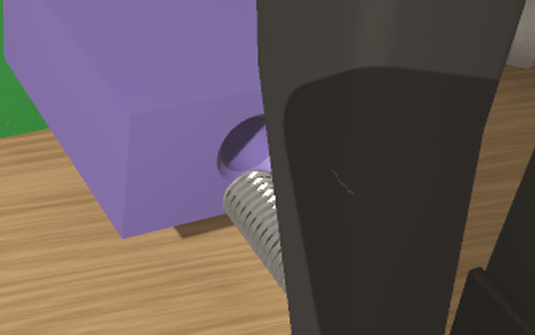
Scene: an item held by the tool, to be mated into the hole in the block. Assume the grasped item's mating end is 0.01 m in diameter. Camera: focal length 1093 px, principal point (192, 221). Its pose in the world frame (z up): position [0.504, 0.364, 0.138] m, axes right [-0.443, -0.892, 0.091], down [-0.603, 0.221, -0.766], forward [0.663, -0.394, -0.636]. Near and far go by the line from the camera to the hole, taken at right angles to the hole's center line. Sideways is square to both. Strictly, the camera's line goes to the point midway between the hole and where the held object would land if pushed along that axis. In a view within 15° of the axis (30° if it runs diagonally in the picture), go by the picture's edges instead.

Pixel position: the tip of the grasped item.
(248, 192)
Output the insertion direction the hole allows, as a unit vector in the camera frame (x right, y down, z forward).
[-0.44, -0.60, 0.66]
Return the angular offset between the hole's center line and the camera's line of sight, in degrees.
48°
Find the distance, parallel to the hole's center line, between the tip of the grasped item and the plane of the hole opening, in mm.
7 mm
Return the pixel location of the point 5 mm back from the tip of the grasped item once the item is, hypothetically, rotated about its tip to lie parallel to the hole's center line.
(263, 210)
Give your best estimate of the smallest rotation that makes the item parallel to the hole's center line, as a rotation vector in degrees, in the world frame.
[0, 1, 1]
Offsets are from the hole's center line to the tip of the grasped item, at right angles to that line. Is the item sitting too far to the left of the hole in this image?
Yes
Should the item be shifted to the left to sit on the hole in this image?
No
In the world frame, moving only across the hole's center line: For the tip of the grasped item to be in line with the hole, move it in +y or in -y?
-y
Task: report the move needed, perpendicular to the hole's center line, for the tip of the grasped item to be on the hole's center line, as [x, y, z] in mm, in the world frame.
[0.0, -4.3, 3.1]
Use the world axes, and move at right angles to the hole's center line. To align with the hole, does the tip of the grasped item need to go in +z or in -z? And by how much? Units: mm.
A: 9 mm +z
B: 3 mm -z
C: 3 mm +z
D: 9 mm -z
C
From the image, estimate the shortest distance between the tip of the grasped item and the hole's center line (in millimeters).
5 mm
